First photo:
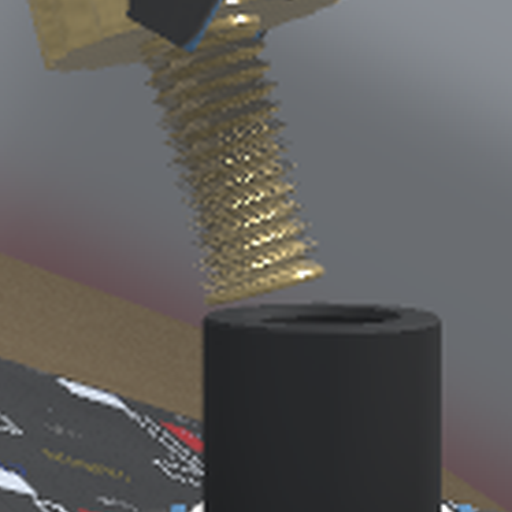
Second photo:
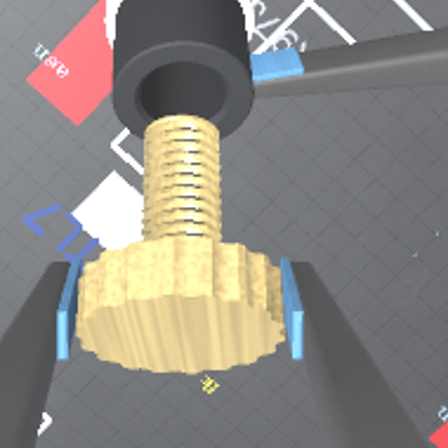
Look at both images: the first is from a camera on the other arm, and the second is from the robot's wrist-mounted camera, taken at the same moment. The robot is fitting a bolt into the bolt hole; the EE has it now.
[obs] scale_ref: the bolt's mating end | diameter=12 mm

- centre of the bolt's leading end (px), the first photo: (265, 290)
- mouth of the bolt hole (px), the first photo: (322, 315)
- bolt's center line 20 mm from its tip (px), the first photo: (211, 81)
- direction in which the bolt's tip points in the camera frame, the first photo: [0.25, 0.97, -0.01]
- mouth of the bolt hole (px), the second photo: (183, 98)
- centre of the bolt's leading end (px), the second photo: (181, 133)
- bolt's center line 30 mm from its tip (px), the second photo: (181, 317)
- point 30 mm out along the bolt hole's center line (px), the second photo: (189, 248)
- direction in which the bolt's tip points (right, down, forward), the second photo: [-0.01, -0.80, 0.59]
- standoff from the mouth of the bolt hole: 2.2 mm
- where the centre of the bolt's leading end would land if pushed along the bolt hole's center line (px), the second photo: (181, 124)
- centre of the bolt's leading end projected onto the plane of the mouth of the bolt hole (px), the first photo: (265, 314)
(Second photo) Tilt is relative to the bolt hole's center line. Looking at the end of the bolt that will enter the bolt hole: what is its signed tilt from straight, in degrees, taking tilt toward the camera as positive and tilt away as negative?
15°
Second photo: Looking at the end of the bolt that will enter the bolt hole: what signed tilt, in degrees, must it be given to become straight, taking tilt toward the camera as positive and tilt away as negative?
-15°
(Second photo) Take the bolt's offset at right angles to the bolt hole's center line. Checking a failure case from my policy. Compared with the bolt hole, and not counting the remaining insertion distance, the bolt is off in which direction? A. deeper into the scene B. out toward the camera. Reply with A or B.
A
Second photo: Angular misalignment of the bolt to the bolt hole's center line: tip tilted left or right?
right
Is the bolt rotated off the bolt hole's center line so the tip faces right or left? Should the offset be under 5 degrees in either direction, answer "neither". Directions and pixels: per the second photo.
neither
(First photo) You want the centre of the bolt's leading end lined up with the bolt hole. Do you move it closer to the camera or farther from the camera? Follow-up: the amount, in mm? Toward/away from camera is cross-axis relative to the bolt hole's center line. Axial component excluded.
closer, 0.8 mm
